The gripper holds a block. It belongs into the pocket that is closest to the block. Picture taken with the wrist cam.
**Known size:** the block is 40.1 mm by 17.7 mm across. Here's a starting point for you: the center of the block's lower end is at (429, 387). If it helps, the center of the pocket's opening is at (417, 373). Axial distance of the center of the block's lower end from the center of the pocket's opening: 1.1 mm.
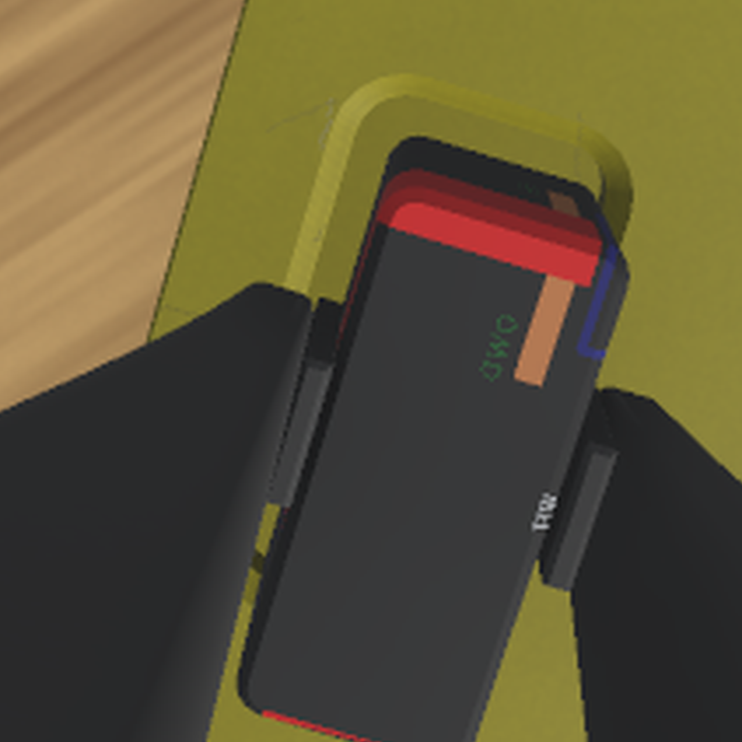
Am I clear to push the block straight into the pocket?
Yes. It's lined up and straight, so guide it straight in.
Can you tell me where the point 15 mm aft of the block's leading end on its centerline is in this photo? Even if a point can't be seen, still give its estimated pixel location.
(428, 445)
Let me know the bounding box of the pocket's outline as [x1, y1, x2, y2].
[221, 85, 622, 645]
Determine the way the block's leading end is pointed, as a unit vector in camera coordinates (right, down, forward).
[0.02, -0.18, 0.98]
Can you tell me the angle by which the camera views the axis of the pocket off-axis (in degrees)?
16
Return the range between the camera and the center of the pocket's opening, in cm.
15.2 cm
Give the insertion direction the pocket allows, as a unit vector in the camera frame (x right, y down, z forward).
[0.02, -0.18, 0.98]
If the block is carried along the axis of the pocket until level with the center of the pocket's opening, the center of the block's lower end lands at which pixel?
(429, 383)
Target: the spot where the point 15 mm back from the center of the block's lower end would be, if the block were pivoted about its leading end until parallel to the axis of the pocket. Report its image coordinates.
(429, 445)
